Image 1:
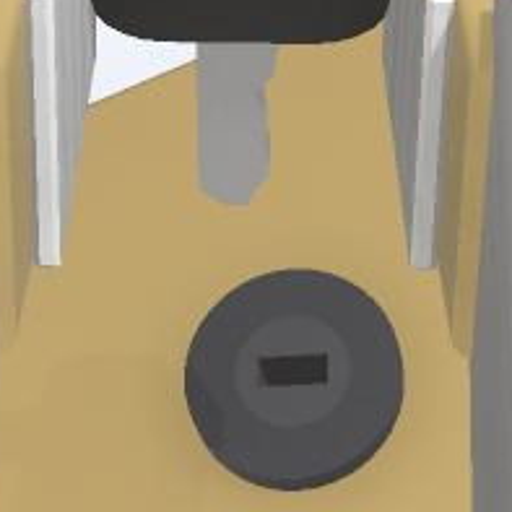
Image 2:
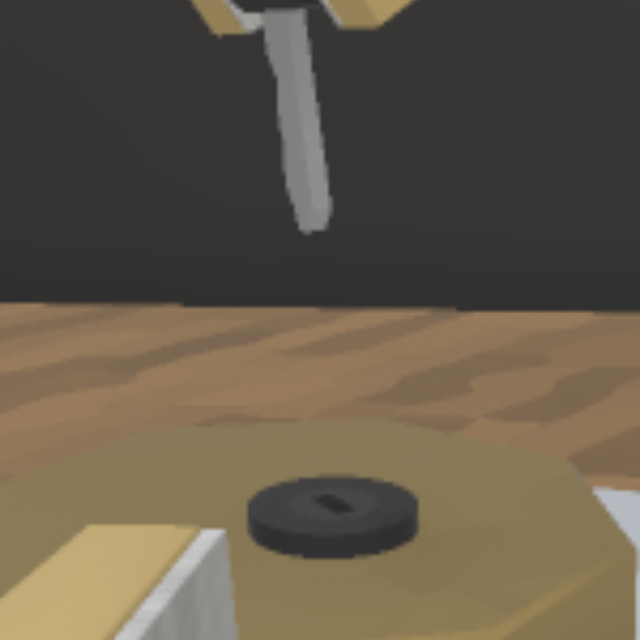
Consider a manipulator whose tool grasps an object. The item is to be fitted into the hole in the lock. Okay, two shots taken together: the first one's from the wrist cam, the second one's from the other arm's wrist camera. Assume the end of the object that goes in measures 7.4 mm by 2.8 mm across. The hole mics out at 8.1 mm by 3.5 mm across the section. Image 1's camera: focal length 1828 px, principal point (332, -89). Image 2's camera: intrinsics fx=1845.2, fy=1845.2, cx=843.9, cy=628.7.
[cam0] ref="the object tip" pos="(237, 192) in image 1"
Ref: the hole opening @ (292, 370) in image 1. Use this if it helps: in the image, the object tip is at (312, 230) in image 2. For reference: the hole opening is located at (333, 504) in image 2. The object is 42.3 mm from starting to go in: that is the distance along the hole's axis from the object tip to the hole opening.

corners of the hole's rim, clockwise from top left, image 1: (257, 357), (327, 353), (327, 383), (257, 387)
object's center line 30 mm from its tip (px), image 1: (240, 23)
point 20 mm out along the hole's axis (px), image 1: (269, 300)
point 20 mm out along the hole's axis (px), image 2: (328, 378)
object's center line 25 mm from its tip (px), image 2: (286, 47)
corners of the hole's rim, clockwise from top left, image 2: (309, 498), (330, 494), (358, 510), (337, 514)
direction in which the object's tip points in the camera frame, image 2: [0.05, 0.95, 0.32]
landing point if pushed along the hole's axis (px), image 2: (324, 506)
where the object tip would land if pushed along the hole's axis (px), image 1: (291, 356)
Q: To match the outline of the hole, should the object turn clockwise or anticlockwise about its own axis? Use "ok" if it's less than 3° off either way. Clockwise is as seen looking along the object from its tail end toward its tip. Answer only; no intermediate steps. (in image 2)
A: ok
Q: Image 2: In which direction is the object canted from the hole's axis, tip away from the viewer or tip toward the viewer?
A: toward
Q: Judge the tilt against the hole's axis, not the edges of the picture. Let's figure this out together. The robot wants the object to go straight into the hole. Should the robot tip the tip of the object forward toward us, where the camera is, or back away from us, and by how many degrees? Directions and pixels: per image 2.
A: Back away from us, 7.2 degrees.
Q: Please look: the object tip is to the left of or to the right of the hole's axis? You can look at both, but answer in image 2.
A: left
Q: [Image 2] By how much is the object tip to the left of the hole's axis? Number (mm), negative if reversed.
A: 1
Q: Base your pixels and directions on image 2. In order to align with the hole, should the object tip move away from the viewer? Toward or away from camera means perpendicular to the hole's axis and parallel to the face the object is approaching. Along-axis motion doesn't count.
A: yes
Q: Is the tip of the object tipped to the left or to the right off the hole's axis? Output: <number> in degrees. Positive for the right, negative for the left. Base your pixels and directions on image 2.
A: 5.5
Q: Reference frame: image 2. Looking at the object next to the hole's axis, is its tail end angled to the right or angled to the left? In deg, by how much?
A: left, 5.5°
